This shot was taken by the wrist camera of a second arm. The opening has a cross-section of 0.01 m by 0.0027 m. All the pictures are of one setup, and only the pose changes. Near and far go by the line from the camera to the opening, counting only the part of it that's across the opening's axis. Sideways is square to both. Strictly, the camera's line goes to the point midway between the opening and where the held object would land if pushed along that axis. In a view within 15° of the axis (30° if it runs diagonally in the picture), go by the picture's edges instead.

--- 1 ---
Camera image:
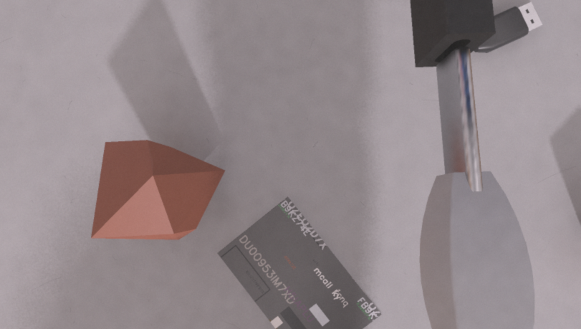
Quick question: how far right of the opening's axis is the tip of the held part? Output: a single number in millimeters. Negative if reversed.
0.0
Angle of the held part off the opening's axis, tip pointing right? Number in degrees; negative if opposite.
0
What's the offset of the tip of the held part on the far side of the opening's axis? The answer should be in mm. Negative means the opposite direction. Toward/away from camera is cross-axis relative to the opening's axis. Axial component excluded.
0.0
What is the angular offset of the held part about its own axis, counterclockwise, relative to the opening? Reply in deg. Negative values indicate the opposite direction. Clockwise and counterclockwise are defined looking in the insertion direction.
0
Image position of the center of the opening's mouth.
[451, 51]

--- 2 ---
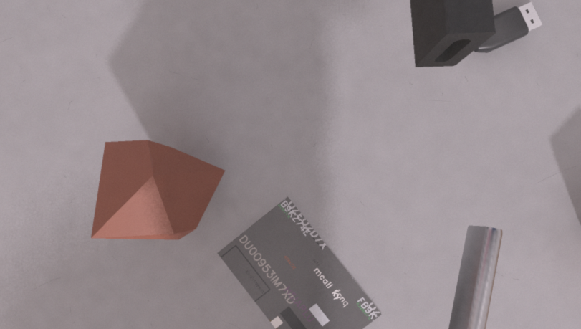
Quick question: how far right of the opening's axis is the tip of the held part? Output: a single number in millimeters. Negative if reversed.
2.4
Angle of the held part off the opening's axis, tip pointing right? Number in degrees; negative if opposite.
14
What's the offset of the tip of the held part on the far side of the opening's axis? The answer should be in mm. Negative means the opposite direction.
-3.6
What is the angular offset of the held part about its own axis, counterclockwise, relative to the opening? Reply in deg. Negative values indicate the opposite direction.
8
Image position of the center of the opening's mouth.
[451, 51]

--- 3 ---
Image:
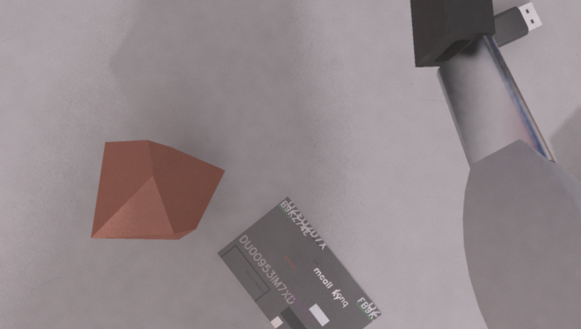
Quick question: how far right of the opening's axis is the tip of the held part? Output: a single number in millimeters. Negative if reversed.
1.6
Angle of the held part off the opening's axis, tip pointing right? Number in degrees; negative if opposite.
-12
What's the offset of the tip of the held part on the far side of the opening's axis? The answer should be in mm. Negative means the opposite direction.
-3.8
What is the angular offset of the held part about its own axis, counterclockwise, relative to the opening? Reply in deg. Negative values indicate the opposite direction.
-35
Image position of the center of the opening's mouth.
[451, 51]

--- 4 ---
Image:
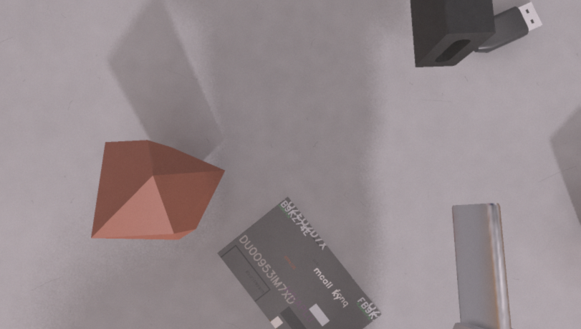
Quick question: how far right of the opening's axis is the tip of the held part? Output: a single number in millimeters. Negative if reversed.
1.4
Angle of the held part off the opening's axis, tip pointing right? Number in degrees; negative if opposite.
0
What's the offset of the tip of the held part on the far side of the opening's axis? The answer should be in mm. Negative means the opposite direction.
4.1
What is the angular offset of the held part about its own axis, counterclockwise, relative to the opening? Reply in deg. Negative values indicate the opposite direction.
-17
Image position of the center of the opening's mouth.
[451, 51]

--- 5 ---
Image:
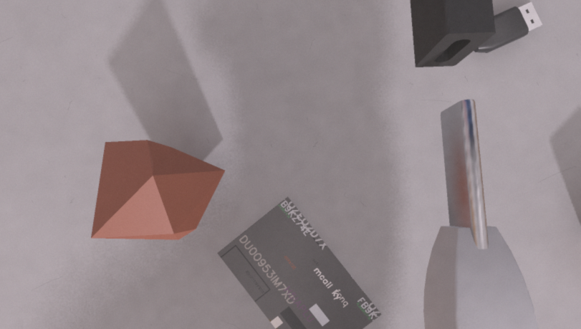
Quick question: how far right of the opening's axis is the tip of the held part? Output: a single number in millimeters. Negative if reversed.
0.0
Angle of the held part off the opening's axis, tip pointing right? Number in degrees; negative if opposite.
0
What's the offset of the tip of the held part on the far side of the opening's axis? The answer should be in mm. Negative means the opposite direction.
0.0
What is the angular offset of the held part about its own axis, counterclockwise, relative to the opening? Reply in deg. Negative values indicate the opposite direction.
0
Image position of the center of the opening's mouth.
[451, 51]

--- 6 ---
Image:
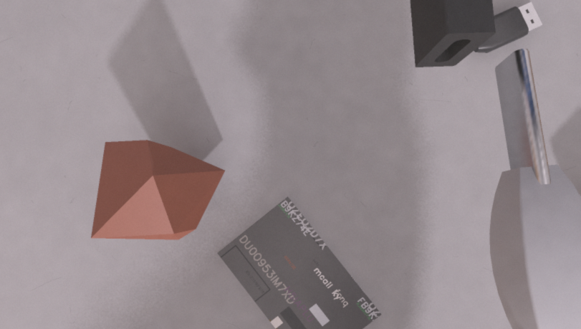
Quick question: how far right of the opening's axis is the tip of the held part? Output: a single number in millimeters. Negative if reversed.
8.8
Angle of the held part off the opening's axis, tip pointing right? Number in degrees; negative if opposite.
-3
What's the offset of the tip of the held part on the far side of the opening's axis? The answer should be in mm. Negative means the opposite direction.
9.0
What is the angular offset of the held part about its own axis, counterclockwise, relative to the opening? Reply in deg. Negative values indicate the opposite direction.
6
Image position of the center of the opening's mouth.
[451, 51]

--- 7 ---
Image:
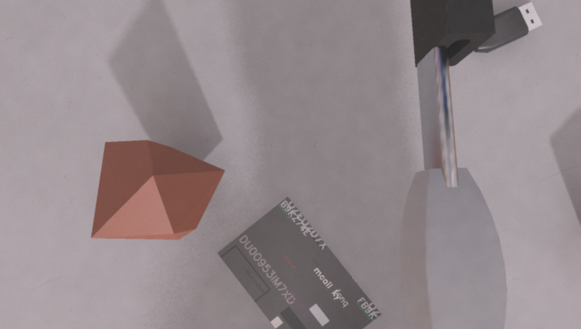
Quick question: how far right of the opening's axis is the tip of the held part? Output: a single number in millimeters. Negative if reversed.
-3.2
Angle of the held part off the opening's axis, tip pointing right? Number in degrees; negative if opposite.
0
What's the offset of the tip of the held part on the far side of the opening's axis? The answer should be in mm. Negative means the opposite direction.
0.3
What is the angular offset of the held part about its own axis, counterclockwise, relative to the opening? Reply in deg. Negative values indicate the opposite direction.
0
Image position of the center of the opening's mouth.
[451, 51]

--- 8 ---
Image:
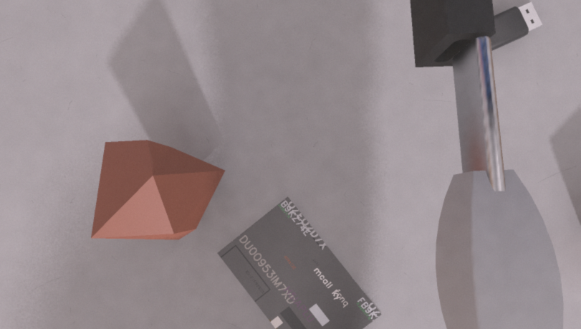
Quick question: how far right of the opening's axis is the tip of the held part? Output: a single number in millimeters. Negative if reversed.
2.7
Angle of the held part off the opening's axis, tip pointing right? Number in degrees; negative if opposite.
0
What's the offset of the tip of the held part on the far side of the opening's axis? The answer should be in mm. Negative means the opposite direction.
-3.3
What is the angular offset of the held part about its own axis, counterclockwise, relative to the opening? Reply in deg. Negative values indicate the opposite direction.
0
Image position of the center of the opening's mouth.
[451, 51]
